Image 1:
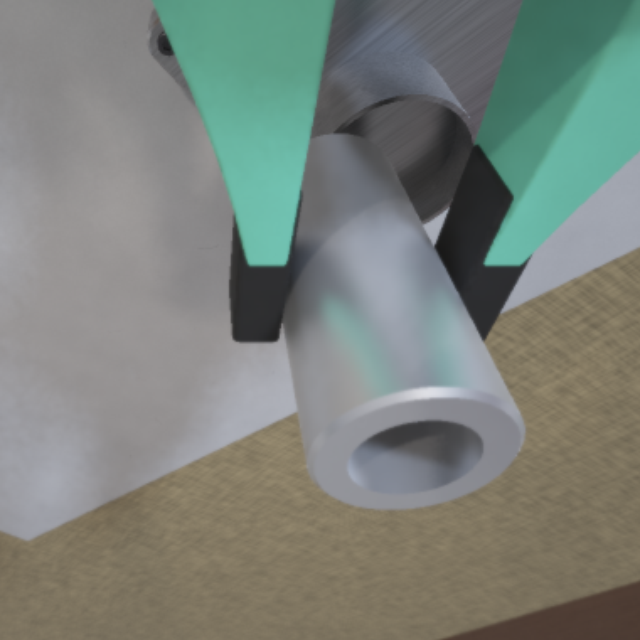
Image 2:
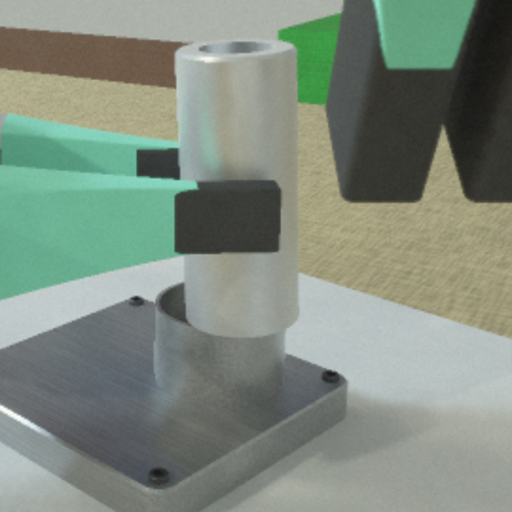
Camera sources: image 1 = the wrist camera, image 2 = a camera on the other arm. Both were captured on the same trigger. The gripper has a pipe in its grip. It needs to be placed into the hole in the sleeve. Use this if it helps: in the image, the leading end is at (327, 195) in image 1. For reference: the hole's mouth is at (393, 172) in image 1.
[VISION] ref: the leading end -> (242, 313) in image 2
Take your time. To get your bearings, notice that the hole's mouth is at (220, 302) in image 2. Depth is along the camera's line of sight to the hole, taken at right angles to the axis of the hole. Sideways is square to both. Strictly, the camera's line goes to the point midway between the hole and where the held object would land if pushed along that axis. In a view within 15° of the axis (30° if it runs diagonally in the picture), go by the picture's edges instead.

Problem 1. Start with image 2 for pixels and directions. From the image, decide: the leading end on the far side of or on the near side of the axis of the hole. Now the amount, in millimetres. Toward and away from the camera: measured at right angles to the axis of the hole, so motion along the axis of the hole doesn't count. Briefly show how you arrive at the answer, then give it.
Image 2: leading end at (242, 313), hole at (220, 302)
Image 1: leading end at (327, 195), hole at (393, 172)
Let g be the gap along the axis, d the offset away from image 2's camera, and s the offset to the right in image 2
s ≈ 6.2 mm
In image 2 it looks -2.8 mm out along the axis: 0.92 g + 0.39 d = -2.8
In image 1 it looks -15.3 mm across the axis (right is positive): 0.76 d - 0.65 s = -15.3
Solving: g = 3.2 mm, d = -14.8 mm
Answer: Near side, 14.8 mm

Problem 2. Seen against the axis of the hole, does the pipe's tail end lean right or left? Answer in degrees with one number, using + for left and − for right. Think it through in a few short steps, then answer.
Leading end at (242, 313)
50 mm back along its center line: (237, 138)
If it were straight, that would be at (246, 137)
The difference has a component of 8.9 px left
At about 3.81 px/mm, that's 8.9 / 3.81 = 2.3 mm
Its tail end leans asin(2.3 / 50) = 3° that way, so its leading end points right
Answer: 3

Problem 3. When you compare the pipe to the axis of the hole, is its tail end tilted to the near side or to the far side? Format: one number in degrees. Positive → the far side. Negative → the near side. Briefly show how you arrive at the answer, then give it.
If it were straight, the pipe would be seen about 66° from end-on
It's seen about 66° from end-on
Its tail end leans 66 - 66 = 0°
Answer: 0
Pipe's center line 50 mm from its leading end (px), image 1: (376, 344)
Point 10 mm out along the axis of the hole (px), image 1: (404, 196)
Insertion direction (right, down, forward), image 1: [0.00, -0.72, 0.69]
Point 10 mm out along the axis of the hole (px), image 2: (221, 270)
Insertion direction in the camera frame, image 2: [0.00, 0.96, 0.27]
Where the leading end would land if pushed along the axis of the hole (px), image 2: (242, 324)
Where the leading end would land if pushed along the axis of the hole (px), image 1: (325, 187)

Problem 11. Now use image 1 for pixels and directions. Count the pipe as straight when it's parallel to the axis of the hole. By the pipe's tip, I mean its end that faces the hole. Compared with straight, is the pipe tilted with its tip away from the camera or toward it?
It's tilted with its tip away from the camera.

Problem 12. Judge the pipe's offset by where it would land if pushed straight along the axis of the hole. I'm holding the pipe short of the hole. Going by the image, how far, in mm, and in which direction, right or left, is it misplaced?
15.7 mm, left

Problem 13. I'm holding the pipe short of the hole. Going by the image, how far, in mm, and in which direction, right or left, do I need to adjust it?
15.7 mm, right
